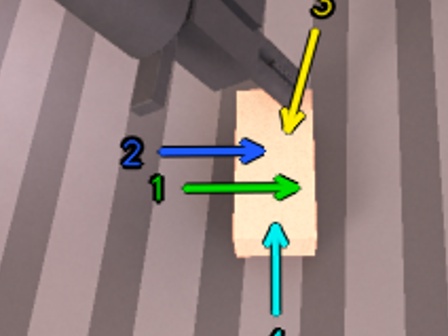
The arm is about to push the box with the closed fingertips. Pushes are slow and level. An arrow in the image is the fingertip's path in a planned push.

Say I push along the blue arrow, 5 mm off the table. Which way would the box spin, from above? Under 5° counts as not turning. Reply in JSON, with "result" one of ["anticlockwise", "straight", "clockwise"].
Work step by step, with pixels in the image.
The push goes from (162, 151) to (260, 150).
In the image, it goes mostly right.
The center of mass is at (274, 171). Projected to the push's height, it's at (275, 176).
The push's line passes above the center of mass.
Pushing right, above the center of mass, turns it clockwise.
Answer: {"result": "clockwise"}
